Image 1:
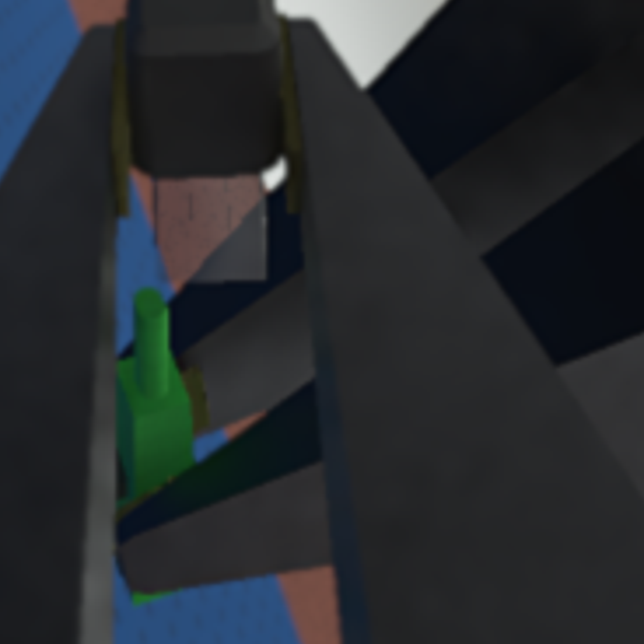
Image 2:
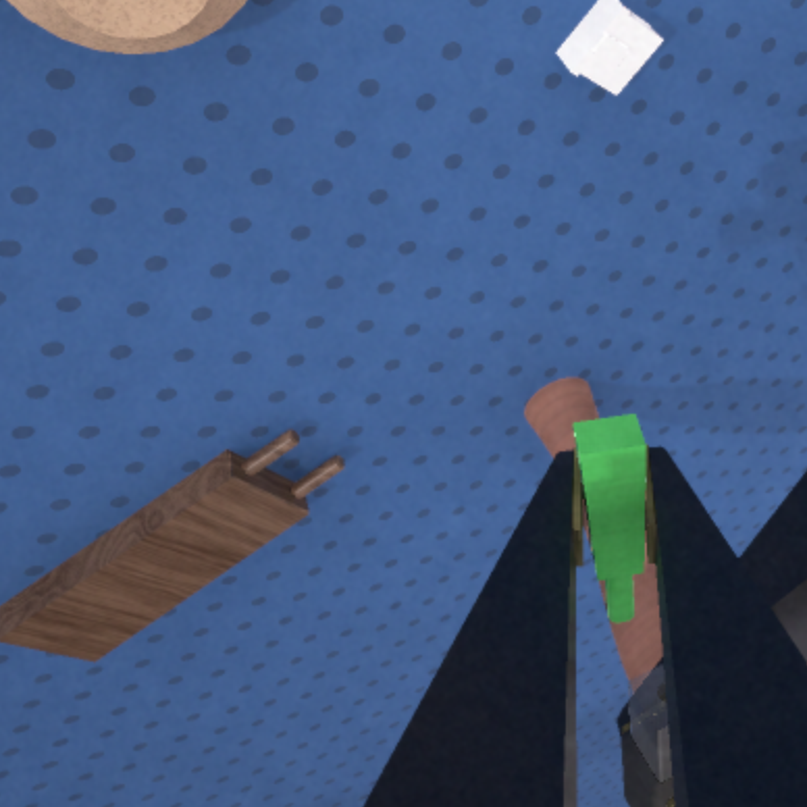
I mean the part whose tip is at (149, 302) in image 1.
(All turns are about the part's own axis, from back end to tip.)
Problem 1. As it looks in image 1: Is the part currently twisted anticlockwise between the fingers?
No
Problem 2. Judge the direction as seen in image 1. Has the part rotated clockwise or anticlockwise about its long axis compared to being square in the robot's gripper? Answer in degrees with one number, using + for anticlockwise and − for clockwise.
-8.3
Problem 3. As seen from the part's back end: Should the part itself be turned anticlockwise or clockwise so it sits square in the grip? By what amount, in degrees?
Clockwise, 8.3°
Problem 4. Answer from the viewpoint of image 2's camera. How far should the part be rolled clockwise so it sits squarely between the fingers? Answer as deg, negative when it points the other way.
8.3
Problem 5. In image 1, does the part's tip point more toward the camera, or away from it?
Toward
